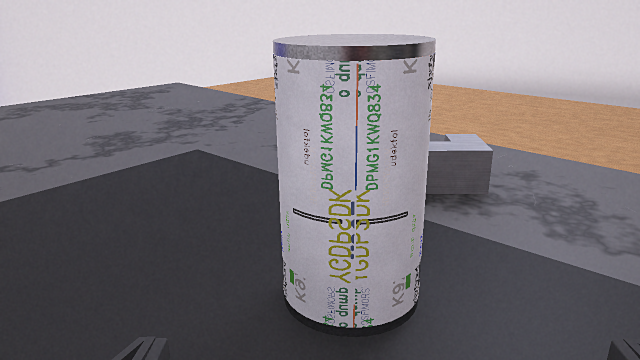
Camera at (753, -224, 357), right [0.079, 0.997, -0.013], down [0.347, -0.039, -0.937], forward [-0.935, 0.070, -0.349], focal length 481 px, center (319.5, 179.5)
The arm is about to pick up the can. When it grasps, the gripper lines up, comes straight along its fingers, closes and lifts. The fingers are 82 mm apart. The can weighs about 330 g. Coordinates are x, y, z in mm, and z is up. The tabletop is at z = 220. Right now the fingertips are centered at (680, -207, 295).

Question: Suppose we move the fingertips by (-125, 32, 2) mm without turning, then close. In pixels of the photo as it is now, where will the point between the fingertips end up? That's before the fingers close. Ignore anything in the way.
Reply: (398, 145)

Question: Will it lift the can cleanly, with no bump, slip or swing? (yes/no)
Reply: no
